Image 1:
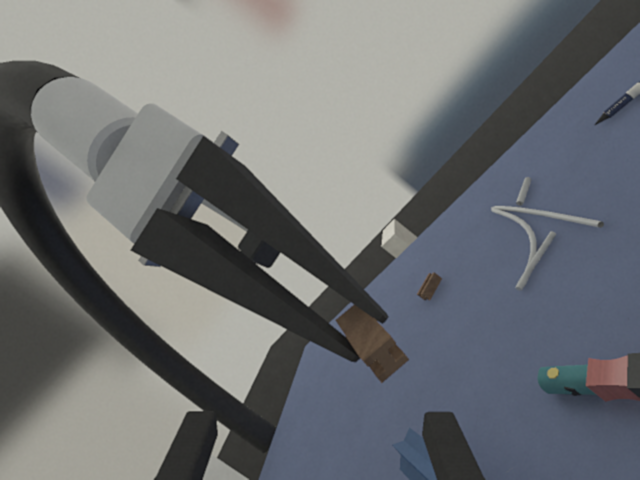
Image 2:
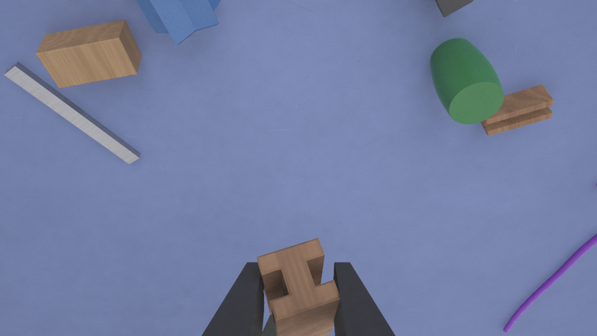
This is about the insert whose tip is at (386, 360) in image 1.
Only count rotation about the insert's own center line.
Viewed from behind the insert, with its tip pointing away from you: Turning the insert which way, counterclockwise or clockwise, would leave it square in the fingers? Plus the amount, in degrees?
Clockwise, 18.3°
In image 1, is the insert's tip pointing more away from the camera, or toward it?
Toward
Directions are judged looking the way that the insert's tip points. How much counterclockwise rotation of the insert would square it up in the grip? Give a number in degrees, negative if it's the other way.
-18.3
